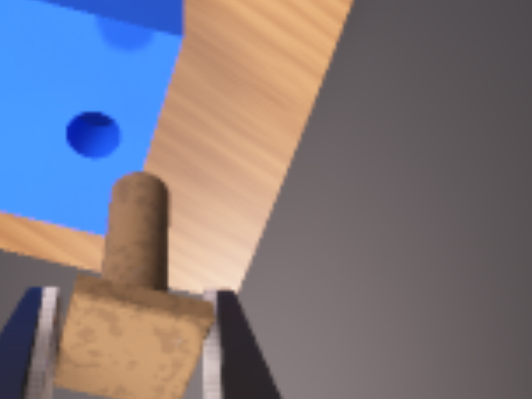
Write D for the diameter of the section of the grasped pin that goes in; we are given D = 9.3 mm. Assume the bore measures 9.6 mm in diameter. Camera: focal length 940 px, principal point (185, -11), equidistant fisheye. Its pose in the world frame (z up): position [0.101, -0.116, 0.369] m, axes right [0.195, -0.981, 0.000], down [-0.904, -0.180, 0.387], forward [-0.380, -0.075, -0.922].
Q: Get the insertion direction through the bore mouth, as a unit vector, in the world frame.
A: [0.00, 0.00, -1.00]
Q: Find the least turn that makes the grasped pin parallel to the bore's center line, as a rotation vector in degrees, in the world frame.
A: [0, 0, 0]
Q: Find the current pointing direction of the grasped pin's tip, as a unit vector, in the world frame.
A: [0.00, 0.00, -1.00]
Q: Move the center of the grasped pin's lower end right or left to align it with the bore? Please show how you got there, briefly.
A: Tip at (140, 196), bore at (93, 135)
Gap along the axis ≈ 17.4 mm
Pushed straight in, it lands at (144, 137)
Its miss has a component of 50.9 px right
Scale that way ≈ 5.79 px/mm
Offset = 50.9 / 5.79 = 8.8 mm
So: Left
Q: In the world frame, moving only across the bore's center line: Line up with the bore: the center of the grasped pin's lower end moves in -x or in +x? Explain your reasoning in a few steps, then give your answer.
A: Move right ≈ -8.8 mm, along [0.06, -1.00, 0.00]
Move away from the camera ≈ 0.8 mm, along [-1.00, -0.06, 0.00]
x: -8.8 × 0.06 + 0.8 × -1.0 = -1.3 mm
So: -x
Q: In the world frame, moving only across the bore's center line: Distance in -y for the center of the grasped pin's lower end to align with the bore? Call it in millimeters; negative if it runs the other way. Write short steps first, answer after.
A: Move right ≈ -8.8 mm, along [0.06, -1.00, 0.00]
Move away from the camera ≈ 0.8 mm, along [-1.00, -0.06, 0.00]
y: -8.8 × -1.0 + 0.8 × -0.06 = 8.8 mm
So: -8.8
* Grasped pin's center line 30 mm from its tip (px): (130, 326)
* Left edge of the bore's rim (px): (65, 132)
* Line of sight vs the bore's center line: 32°
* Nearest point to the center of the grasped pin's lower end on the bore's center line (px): (83, 193)
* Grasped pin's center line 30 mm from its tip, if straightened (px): (130, 326)
